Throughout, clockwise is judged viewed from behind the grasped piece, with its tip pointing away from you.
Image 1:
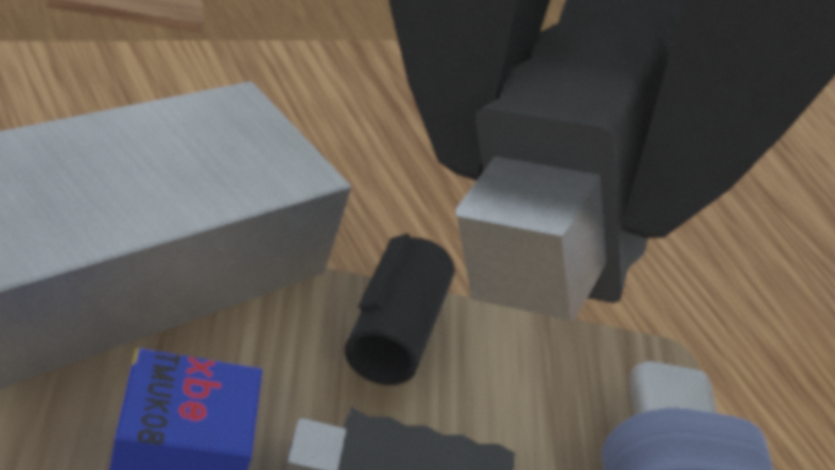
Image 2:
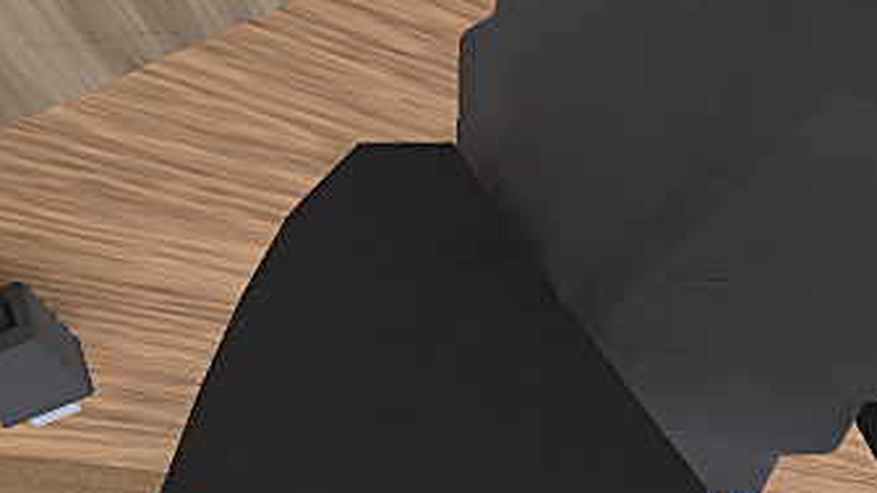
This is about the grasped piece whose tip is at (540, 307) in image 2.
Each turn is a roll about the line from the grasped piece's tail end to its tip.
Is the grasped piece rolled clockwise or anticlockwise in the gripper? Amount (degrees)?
Clockwise, 12°

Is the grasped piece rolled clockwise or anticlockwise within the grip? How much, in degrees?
Clockwise, 12°
